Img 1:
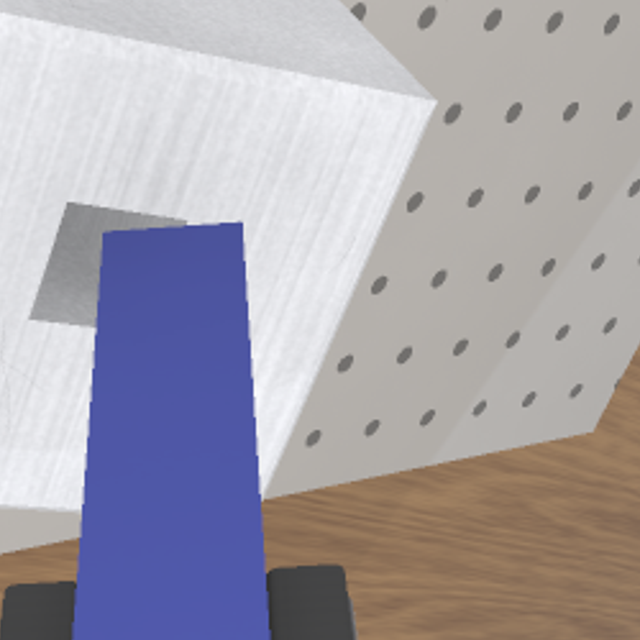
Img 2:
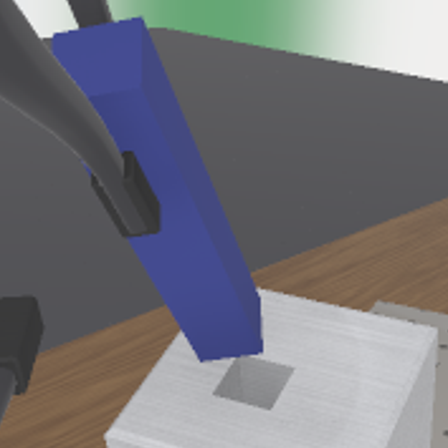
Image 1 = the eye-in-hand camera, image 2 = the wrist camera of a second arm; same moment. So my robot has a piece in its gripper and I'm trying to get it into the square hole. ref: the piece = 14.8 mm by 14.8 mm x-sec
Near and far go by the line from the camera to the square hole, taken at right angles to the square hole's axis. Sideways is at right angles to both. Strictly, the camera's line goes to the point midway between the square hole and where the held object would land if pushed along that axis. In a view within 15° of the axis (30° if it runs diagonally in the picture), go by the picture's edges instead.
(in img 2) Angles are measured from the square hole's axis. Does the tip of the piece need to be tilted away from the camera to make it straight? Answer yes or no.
no
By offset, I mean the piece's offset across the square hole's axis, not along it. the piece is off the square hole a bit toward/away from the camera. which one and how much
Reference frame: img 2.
away, 4.2 mm
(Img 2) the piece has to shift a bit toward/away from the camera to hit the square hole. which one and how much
toward, 4.2 mm
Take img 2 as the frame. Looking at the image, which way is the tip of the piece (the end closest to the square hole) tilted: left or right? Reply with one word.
right
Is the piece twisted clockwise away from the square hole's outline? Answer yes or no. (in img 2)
No
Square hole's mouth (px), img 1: (107, 270)
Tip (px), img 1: (178, 290)
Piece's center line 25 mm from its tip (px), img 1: (178, 404)
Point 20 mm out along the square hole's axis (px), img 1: (168, 366)
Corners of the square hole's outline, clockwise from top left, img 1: (67, 201), (187, 220), (145, 333), (28, 319)
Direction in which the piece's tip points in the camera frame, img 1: [0.00, -0.59, 0.80]
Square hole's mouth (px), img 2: (254, 381)
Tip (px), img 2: (230, 329)
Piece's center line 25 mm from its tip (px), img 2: (203, 275)
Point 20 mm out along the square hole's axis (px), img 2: (247, 318)
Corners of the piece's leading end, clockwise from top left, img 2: (199, 306), (260, 297), (263, 353), (200, 362)
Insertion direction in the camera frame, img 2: [0.07, 0.76, 0.65]
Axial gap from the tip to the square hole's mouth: 13.4 mm
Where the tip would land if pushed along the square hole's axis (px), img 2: (235, 371)
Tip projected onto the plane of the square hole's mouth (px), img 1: (136, 228)
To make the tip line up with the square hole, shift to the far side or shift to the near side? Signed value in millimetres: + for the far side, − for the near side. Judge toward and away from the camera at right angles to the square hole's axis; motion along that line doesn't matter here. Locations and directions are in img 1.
2.6
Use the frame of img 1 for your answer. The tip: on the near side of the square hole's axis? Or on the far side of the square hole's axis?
Near side
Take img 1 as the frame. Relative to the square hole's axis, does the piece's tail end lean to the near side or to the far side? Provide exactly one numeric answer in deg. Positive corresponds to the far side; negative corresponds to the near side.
-16.1
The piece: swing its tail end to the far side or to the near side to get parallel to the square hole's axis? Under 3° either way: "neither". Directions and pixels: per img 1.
Far side
